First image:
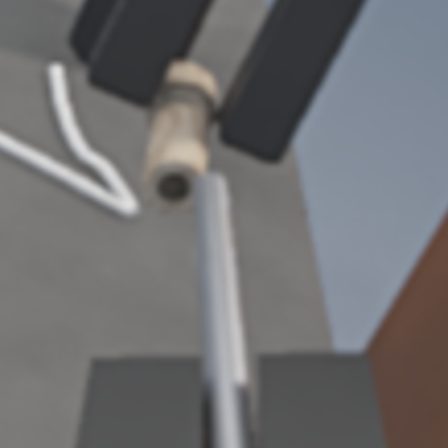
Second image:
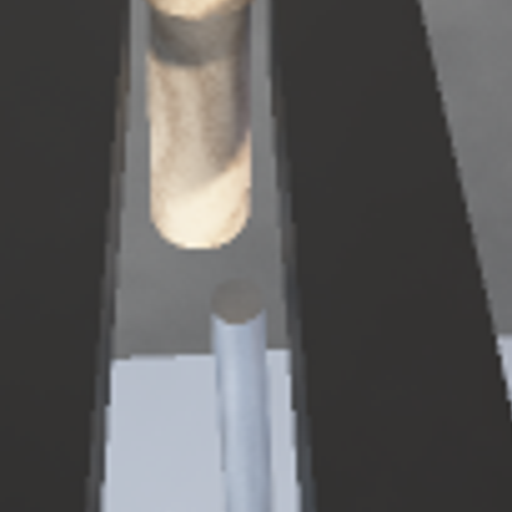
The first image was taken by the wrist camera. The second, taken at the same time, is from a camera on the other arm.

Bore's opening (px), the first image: [174, 188]
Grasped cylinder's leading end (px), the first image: [209, 188]
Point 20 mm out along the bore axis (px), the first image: [168, 253]
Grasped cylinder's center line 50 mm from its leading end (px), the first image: [226, 395]
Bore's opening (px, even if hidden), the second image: [200, 209]
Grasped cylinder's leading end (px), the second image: [237, 301]
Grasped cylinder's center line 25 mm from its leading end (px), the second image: [247, 480]
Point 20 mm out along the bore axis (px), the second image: [200, 353]
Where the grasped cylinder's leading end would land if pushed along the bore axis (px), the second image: [238, 253]
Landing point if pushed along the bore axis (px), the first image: [209, 169]
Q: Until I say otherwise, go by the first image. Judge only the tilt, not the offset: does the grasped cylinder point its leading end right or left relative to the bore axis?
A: Left
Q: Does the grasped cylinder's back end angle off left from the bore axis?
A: No
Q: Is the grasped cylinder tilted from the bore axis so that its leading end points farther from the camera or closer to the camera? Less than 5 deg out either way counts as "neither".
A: neither
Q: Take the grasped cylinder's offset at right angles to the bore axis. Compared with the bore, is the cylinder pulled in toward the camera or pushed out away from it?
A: Pulled in
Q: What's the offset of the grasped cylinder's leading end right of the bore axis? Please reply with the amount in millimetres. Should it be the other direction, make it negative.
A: 5.4
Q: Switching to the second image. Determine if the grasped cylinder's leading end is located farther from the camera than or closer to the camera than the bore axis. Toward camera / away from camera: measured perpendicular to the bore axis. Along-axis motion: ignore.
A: Closer
